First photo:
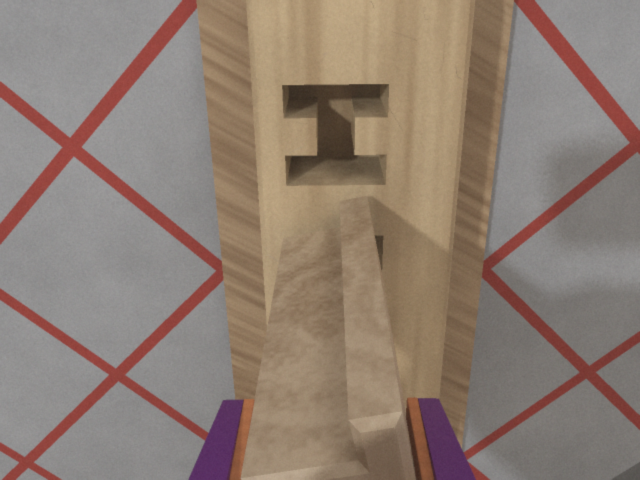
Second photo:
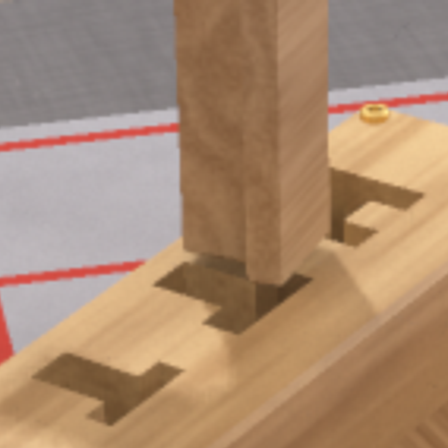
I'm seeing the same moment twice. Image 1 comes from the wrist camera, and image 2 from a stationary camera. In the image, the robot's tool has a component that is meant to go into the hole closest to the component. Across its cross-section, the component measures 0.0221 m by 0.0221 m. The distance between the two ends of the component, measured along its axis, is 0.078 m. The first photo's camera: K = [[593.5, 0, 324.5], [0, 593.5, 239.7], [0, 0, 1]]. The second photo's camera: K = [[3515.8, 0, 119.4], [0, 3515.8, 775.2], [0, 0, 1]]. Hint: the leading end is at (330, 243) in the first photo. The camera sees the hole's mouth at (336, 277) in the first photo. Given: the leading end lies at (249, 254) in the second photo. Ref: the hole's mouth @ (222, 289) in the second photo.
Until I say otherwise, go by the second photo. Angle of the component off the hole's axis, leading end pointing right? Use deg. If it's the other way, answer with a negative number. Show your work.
Leading end at (249, 254)
30 mm back along its center line: (245, 99)
If it were straight, that would be at (244, 101)
The difference has a component of 1.2 px right
At about 5.74 px/mm, that's 1.2 / 5.74 = 0.2 mm
Its rear end leans asin(0.2 / 30) = 0° that way
Final answer: 0
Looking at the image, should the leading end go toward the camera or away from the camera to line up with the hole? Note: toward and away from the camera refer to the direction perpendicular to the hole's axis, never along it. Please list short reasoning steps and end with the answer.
The second photo: leading end at (249, 254), hole at (222, 289)
The first photo: leading end at (330, 243), hole at (336, 277)
Let g be the gap along the axis, d the offset away from the second photo's camera, and s the offset to the right in the second photo
s ≈ 5.0 mm
In the second photo it looks 6.1 mm out along the axis: 0.87 g + 0.48 d = 6.1
In the first photo it looks -8.4 mm out along the axis: 0.49 g - 0.72 d - 0.49 s = -8.4
Solving: g = 1.8 mm, d = 9.5 mm
Final answer: toward
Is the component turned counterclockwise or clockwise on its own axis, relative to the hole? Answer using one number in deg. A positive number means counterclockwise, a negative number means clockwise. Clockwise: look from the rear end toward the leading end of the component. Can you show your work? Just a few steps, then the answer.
Across its leading end, its midline runs from (198, 245) to (299, 263)
Matched to the hole, that would run from (204, 241) to (294, 267)
So it's rolled about 11° counterclockwise
Final answer: 11
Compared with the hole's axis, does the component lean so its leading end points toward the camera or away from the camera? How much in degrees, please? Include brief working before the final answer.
Leading end at (249, 254)
30 mm back along its center line: (245, 99)
If it were straight, that would be at (244, 101)
The difference has a component of 1.4 px away from the camera
At about 2.56 px/mm, that's 1.4 / 2.56 = 0.5 mm
Its rear end leans asin(0.5 / 30) = 1° that way, so its leading end points toward the camera
Final answer: toward, 1 degree
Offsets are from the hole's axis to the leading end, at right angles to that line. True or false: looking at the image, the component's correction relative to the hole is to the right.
False
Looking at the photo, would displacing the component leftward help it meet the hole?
Yes
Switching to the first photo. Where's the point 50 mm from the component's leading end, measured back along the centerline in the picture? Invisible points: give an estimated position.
(331, 365)
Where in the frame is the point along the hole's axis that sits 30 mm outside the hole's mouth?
(338, 345)
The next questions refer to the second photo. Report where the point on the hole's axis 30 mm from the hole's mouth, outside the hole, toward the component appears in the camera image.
(216, 136)
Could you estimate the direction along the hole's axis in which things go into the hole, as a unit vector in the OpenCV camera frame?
[0.05, 0.80, 0.60]
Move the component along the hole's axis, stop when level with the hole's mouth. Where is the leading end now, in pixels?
(249, 263)
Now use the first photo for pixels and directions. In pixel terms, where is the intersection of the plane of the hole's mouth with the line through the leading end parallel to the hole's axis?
(330, 240)
